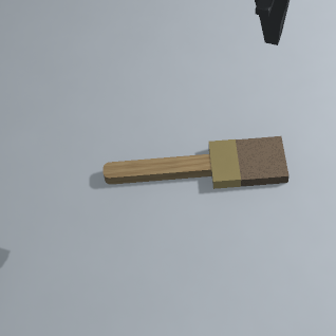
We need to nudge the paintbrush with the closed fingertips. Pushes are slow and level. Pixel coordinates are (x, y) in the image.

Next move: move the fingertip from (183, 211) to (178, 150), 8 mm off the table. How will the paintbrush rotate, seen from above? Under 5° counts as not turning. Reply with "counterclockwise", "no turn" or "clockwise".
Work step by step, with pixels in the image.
In the image, it goes mostly up.
The center of mass is at (212, 164).
The push's line passes left of the center of mass.
Pushing up, left of the center of mass, turns it clockwise.
Answer: clockwise
